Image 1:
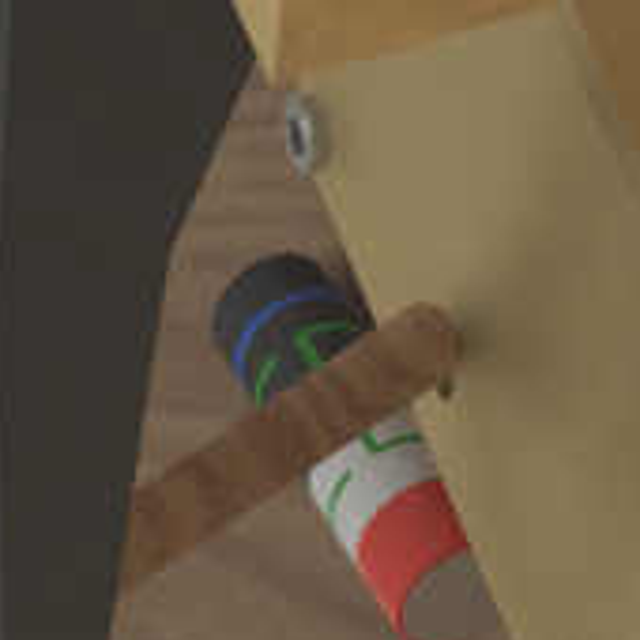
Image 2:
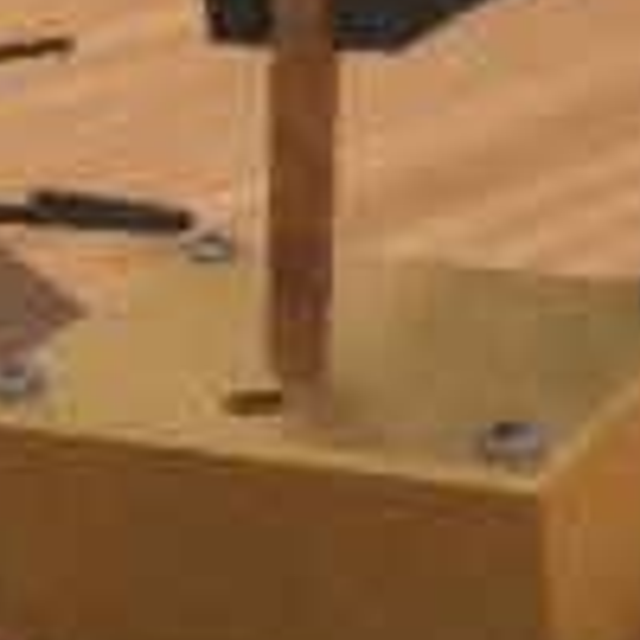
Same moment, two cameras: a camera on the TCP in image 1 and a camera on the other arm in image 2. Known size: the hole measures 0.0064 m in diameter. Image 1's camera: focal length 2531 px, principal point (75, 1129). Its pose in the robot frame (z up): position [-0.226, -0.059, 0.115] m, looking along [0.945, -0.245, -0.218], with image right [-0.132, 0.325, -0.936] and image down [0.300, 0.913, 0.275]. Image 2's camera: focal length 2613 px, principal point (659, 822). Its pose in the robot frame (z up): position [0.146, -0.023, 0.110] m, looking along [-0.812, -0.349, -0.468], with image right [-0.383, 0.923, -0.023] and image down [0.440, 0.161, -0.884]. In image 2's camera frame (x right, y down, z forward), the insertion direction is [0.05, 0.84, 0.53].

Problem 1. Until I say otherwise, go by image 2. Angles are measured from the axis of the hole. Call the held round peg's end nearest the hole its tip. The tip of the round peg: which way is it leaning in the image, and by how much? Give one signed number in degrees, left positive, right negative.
7°
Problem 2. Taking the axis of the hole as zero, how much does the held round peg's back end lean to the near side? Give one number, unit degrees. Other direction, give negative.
16
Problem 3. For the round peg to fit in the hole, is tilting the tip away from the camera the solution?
No
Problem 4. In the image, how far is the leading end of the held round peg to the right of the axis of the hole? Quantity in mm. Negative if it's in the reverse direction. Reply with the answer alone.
4.2
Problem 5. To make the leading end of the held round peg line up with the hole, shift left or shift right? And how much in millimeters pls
left, 4.2 mm
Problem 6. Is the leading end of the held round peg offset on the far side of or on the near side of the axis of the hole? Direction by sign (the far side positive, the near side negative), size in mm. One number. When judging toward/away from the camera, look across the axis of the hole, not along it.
4.4
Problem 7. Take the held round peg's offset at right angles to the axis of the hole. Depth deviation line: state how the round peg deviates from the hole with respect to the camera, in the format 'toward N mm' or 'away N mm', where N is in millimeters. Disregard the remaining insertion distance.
away 4.4 mm
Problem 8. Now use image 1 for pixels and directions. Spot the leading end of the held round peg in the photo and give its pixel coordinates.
(446, 330)
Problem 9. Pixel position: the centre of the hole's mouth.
(435, 359)
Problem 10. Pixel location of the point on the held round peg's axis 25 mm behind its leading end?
(173, 513)
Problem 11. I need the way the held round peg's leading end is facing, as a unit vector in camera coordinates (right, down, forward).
[0.83, -0.56, 0.04]
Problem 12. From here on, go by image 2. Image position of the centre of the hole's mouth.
(257, 400)
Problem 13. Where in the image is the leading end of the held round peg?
(297, 370)
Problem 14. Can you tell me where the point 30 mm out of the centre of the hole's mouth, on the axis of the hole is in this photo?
(212, 90)
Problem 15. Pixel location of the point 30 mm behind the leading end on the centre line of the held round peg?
(304, 99)
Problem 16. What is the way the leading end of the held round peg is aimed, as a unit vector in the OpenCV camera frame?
[-0.12, 0.68, 0.72]
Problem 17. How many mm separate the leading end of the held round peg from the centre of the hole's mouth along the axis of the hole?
0.8 mm
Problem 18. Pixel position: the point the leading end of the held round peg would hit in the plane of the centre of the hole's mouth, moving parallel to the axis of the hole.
(298, 378)
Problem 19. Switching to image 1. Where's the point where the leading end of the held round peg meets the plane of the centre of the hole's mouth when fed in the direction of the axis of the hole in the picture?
(456, 327)
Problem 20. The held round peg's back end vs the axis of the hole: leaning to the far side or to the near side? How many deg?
far side, 1°
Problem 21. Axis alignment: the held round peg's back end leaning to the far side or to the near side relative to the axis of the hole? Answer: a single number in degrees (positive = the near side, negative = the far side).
-1
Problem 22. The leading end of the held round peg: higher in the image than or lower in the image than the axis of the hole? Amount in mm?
higher, 1.9 mm
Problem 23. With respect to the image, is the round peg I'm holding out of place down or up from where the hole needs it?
up
